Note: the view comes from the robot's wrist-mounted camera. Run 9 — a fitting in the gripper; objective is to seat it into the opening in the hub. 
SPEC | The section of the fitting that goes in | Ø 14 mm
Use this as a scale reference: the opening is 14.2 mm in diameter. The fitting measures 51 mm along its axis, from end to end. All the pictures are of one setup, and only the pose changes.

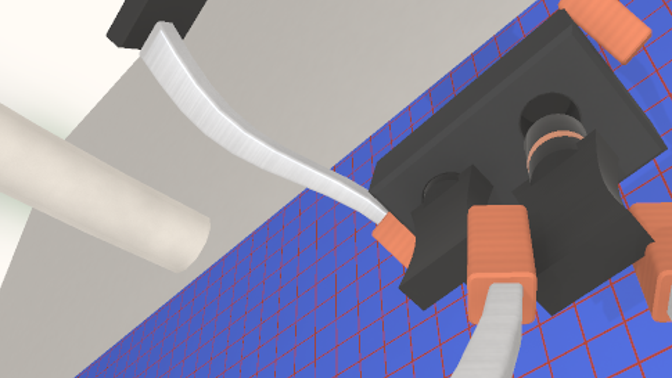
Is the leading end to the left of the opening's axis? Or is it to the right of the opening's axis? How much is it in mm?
0.0 mm
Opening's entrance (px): [550, 123]
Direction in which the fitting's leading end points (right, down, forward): [0.00, -0.51, 0.86]

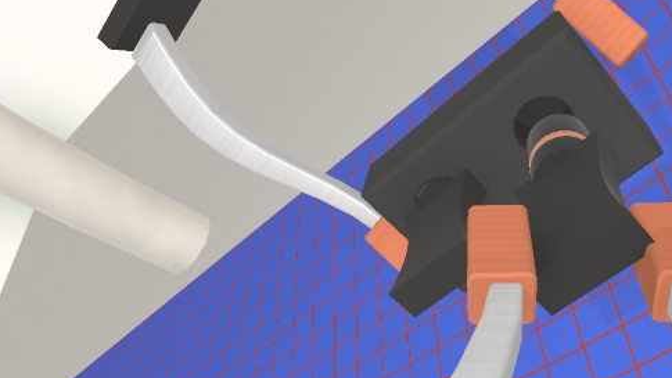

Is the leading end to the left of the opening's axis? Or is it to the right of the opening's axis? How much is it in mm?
Right, 2.1 mm
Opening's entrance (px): [544, 126]
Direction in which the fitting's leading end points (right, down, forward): [0.01, -0.51, 0.86]
